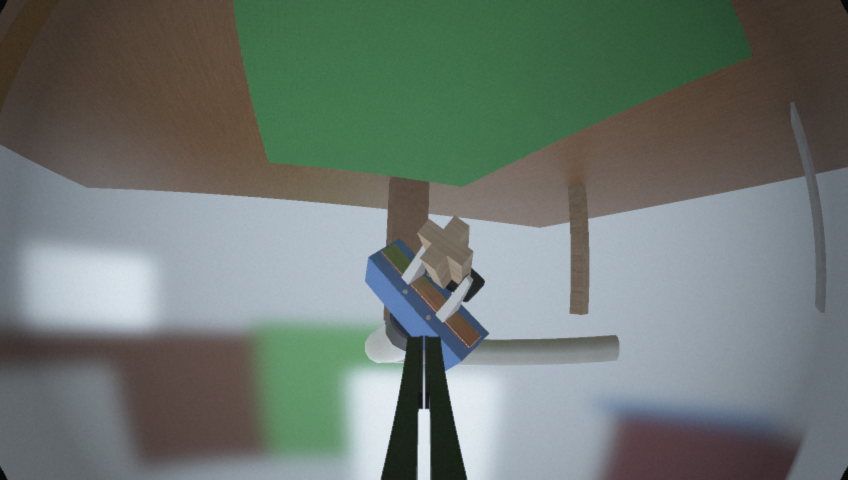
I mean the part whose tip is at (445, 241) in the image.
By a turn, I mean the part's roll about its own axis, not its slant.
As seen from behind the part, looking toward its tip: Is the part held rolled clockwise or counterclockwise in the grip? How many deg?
Clockwise, 8.6 degrees
